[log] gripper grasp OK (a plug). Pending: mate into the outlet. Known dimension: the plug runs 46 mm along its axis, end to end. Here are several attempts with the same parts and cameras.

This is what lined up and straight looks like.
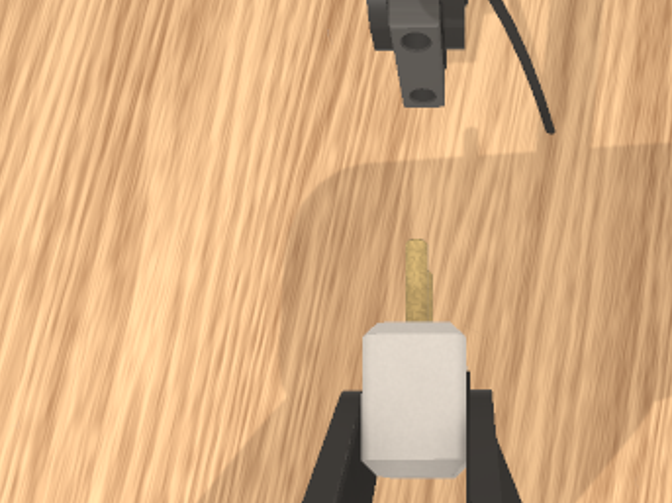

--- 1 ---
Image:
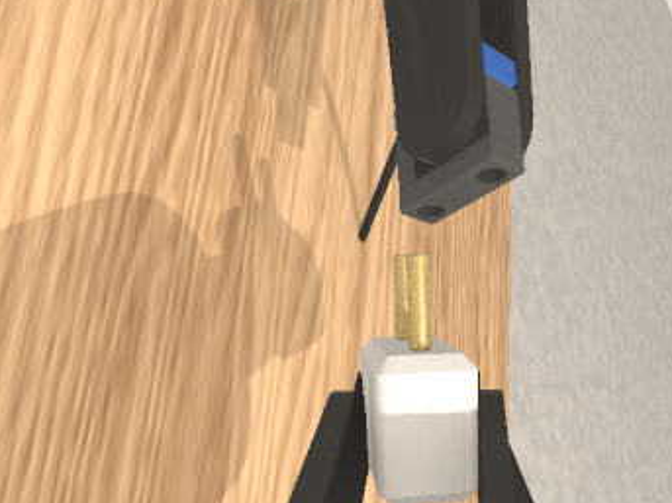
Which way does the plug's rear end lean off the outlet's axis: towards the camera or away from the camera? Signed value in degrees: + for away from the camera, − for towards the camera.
23
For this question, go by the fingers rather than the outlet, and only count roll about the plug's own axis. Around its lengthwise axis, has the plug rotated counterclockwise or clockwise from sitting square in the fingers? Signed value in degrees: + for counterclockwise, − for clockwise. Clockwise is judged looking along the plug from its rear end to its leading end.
-13
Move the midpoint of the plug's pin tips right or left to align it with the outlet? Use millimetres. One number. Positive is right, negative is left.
11
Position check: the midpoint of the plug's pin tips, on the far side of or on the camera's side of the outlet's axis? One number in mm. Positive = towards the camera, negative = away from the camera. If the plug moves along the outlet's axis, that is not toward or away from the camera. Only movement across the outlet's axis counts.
12
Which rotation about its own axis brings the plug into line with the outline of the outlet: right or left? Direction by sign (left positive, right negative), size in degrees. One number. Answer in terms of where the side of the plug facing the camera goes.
-33
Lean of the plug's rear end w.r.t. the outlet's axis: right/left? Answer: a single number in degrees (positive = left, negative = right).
3
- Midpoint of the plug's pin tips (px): [410, 253]
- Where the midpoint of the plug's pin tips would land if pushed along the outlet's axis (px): [404, 169]
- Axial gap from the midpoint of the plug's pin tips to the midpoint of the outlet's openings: 18 mm

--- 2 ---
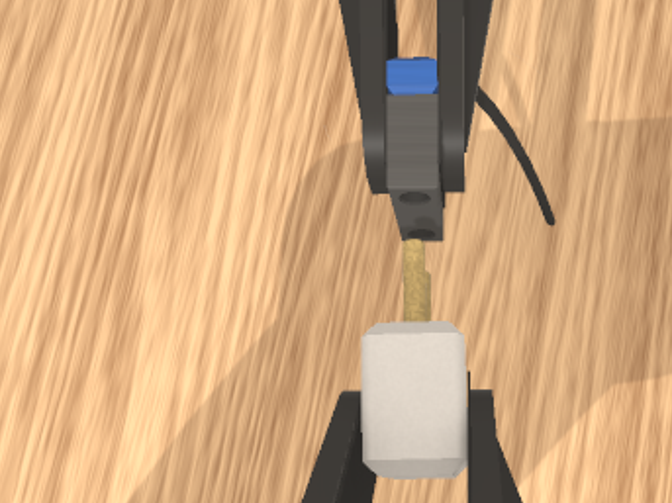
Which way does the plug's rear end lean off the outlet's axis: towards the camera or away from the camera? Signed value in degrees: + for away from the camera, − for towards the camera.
0
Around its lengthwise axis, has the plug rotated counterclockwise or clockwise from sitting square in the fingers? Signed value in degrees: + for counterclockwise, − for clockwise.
0
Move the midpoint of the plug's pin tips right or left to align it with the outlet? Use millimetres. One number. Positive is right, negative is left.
0
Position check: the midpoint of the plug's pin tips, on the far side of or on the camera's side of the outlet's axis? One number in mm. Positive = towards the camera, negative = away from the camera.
0
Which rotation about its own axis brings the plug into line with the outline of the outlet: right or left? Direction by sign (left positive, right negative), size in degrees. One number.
0
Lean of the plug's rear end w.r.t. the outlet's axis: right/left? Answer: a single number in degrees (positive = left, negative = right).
-1
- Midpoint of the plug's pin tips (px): [417, 258]
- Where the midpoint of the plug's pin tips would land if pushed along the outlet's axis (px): [417, 218]
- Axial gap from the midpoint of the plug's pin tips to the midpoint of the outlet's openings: 9 mm

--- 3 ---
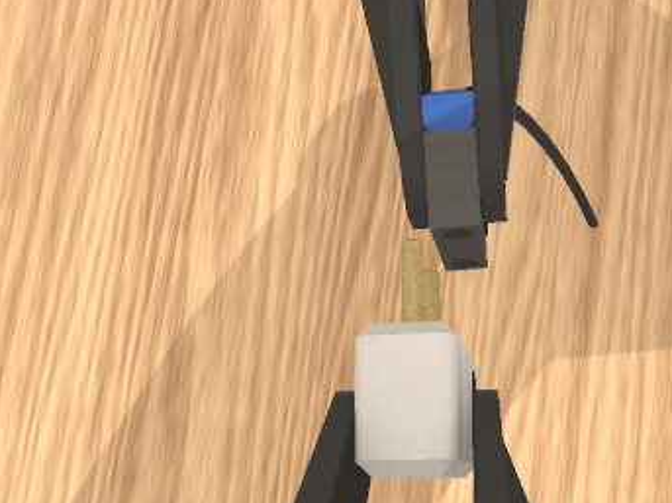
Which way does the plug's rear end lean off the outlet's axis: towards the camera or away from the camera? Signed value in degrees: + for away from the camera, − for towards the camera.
-2
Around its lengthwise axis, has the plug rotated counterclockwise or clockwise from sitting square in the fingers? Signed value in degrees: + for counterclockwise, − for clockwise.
7
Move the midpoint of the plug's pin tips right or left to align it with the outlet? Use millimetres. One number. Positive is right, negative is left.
8
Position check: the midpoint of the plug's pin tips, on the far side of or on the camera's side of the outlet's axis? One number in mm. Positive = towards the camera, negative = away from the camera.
-2
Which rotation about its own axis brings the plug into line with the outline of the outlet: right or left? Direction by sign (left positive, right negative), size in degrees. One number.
-3
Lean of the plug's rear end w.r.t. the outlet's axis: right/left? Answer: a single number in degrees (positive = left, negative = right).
3
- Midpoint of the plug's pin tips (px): [422, 257]
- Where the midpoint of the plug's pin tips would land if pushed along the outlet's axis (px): [422, 255]
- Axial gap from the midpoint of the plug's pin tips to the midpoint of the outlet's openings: 1 mm

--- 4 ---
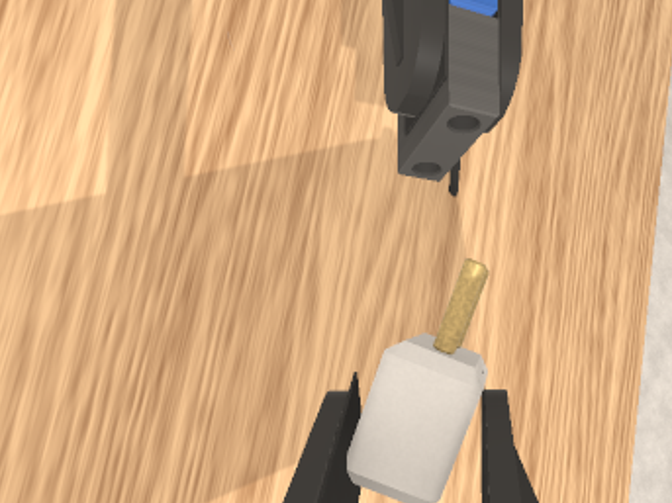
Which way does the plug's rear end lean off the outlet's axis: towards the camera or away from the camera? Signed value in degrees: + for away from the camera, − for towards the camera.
17
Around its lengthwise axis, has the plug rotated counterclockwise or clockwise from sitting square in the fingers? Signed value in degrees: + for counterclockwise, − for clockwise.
3
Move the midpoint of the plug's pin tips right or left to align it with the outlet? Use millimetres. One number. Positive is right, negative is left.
-7
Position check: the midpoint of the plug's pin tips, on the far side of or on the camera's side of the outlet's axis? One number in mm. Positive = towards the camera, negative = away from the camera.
-3
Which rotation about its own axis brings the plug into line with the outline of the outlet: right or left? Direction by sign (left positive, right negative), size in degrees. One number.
-24
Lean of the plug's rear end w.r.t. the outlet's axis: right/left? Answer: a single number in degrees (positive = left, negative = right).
21
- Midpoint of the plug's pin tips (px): [478, 264]
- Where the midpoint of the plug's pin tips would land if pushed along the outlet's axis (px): [477, 155]
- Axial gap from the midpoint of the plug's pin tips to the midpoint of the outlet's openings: 22 mm
